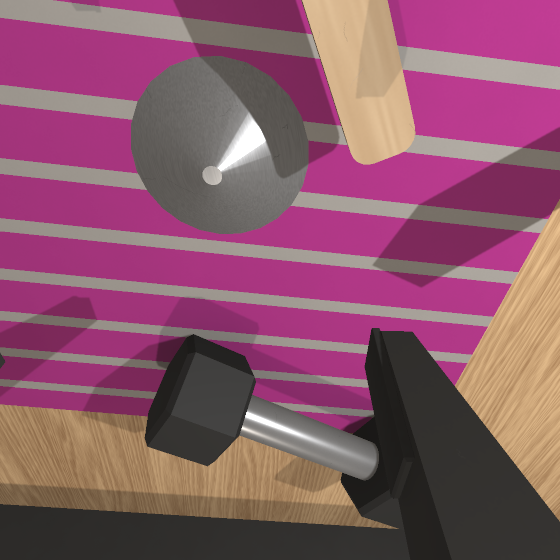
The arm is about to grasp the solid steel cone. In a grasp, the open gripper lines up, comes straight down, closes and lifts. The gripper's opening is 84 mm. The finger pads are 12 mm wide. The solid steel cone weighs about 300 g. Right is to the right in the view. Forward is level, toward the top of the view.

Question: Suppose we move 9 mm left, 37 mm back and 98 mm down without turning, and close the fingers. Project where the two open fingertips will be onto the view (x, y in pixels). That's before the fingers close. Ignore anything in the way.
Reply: (130, 252) and (306, 254)

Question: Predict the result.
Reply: The fingers miss it, and close on air.
